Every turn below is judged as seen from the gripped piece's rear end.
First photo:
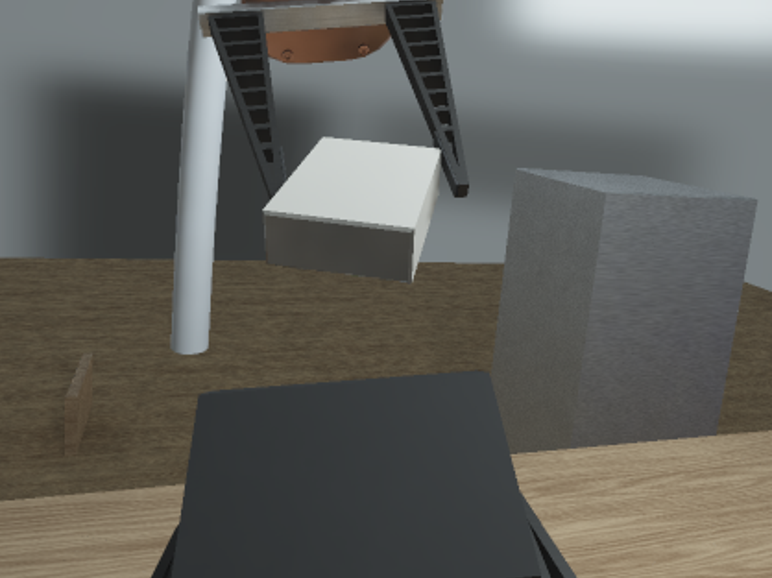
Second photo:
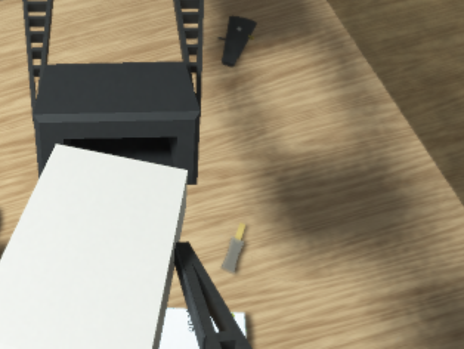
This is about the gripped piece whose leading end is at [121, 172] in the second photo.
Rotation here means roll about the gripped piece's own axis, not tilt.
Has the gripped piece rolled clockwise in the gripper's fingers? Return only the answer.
no
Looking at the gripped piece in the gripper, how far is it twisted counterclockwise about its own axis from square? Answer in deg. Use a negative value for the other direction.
4
